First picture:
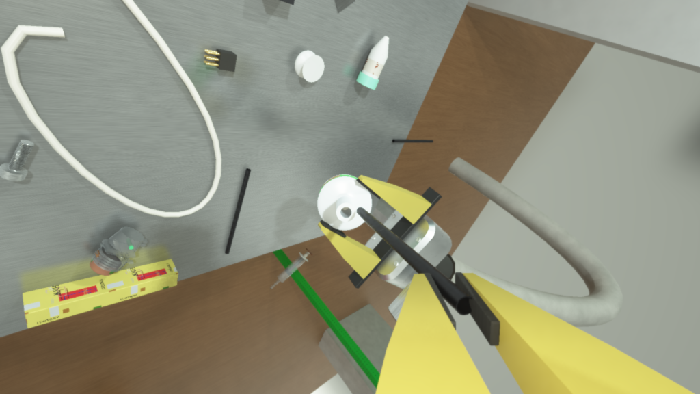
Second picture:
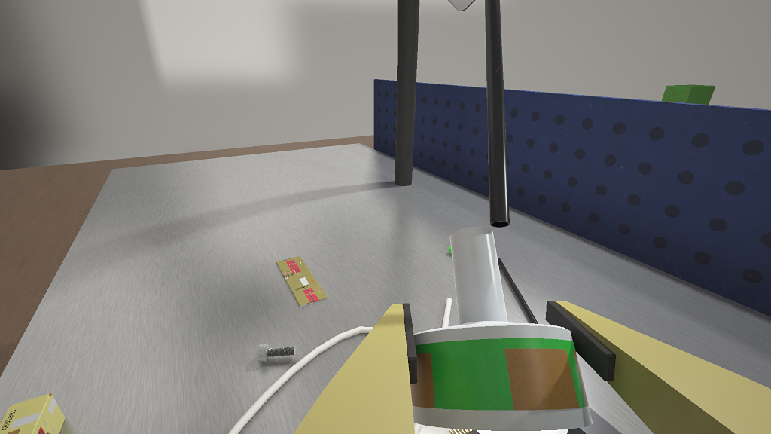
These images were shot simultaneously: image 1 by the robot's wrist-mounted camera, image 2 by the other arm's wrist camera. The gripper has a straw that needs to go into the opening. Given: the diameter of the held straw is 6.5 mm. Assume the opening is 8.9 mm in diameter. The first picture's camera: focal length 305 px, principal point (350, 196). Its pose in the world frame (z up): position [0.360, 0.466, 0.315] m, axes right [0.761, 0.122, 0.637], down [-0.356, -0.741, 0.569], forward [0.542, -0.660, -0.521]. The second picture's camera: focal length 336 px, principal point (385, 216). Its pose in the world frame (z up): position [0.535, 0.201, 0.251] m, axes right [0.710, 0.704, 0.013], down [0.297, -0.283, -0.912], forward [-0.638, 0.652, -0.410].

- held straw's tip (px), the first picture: (360, 210)
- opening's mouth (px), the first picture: (346, 212)
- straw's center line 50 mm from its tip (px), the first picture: (378, 227)
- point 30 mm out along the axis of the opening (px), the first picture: (347, 221)
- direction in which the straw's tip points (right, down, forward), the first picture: [-0.19, -0.16, 0.97]
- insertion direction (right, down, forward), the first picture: [-0.05, -0.17, 0.98]
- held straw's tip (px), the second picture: (499, 224)
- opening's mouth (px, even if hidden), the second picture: (471, 235)
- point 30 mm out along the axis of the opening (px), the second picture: (461, 166)
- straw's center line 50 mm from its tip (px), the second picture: (495, 103)
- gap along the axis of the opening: 0.6 mm
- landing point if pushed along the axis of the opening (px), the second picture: (500, 226)
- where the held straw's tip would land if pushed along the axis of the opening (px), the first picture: (360, 210)
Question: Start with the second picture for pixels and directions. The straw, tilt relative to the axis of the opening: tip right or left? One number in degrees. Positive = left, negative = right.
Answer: +7
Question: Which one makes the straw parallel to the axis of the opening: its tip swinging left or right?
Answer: right
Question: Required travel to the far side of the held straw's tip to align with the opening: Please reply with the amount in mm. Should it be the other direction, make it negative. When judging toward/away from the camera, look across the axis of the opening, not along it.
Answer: +5.0
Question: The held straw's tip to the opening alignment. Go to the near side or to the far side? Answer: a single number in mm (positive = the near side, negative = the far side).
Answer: -5.0
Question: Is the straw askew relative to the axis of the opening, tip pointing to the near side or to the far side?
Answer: far side
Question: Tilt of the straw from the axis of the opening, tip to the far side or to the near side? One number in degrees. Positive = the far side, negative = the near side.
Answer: +4
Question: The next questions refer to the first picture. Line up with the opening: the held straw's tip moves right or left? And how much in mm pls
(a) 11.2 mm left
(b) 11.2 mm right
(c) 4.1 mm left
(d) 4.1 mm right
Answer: a
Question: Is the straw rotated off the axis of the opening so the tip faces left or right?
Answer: left
